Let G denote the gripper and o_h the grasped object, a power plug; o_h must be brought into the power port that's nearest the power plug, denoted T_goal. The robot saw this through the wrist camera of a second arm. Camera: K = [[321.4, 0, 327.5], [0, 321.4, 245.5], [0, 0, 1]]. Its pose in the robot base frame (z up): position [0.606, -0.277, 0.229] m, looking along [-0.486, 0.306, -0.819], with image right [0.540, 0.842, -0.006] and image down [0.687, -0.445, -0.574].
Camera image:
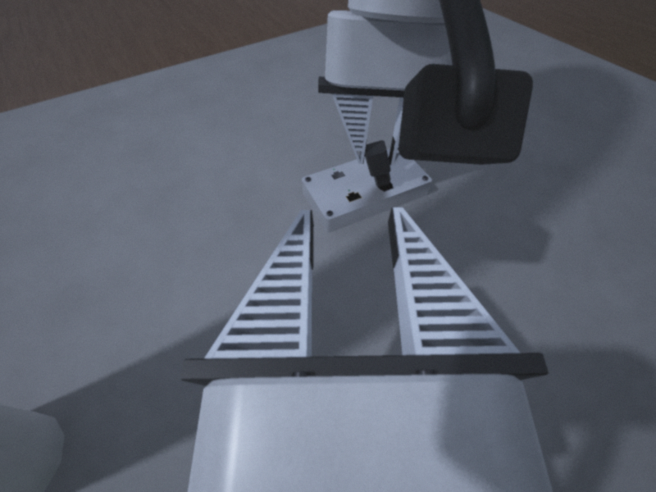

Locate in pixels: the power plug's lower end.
(383, 181)

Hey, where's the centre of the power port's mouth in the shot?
(385, 185)

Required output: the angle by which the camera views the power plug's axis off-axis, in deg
50

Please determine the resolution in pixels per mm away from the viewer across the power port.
0.8

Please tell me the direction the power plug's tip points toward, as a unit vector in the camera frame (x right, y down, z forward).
[0.32, 0.61, 0.73]

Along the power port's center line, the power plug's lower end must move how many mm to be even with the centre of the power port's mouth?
7.1 mm

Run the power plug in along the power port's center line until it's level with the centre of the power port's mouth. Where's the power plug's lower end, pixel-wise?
(382, 186)

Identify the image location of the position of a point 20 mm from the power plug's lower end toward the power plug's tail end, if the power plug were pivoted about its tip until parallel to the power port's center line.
(386, 163)

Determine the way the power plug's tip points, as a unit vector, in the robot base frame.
[0.24, 0.22, -0.95]

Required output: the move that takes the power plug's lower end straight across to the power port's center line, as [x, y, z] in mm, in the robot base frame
[0.4, 3.4, 0.0]

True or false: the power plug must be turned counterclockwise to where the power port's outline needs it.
True

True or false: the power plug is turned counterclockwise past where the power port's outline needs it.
False

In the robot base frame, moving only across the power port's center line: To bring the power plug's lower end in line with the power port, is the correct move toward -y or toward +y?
+y
